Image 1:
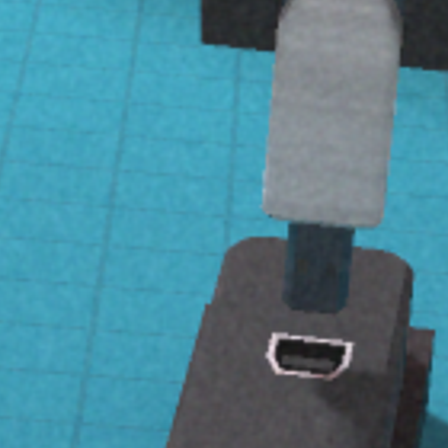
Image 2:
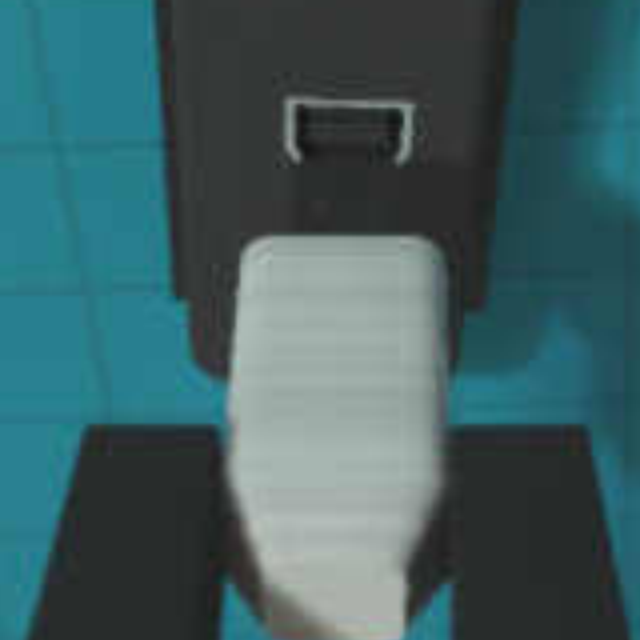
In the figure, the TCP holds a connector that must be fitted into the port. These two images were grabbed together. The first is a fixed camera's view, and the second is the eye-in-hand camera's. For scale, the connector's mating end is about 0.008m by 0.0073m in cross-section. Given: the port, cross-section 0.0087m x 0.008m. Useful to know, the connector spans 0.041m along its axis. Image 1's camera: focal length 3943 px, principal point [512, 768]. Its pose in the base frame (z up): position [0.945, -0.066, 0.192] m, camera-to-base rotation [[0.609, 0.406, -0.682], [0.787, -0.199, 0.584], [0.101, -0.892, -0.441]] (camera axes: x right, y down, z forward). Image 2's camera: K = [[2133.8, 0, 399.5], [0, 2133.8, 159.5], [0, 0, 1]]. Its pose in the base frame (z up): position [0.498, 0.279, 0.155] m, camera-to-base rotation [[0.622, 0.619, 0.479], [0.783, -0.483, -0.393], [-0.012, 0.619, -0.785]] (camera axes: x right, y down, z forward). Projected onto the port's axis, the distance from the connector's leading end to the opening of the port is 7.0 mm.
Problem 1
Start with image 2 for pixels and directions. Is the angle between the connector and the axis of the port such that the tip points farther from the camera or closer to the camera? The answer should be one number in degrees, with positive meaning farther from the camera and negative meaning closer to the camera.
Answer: 10
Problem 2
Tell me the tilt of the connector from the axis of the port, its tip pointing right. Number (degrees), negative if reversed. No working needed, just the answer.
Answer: -1
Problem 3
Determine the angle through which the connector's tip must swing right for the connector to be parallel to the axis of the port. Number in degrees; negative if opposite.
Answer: 1
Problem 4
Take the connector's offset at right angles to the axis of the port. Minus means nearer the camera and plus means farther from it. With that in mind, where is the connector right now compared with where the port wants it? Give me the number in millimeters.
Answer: -1.3 mm
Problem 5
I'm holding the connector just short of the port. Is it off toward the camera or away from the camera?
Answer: It's off toward the camera.
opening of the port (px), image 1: [308, 357]
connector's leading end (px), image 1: [314, 302]
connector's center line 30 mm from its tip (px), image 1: [337, 66]
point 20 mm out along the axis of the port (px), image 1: [318, 213]
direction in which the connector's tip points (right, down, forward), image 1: [-0.11, 0.89, 0.43]
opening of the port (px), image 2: [348, 140]
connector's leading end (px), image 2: [347, 195]
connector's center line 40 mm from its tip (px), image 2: [334, 591]
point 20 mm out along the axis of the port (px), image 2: [338, 338]
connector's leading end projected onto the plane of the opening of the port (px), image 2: [350, 129]
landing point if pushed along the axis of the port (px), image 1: [310, 352]
